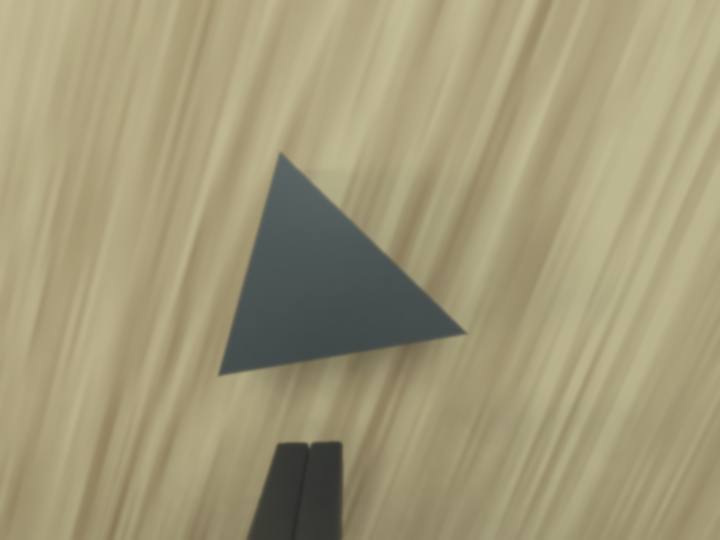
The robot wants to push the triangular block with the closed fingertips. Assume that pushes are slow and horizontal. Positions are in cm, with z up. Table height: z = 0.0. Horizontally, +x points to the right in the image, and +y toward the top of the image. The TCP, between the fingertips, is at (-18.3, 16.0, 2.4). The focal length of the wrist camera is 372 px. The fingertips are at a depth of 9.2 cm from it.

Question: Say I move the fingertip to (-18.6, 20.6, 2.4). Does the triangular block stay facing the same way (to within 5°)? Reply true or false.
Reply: false

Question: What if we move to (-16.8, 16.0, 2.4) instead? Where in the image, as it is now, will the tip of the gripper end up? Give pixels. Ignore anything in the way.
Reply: (371, 456)
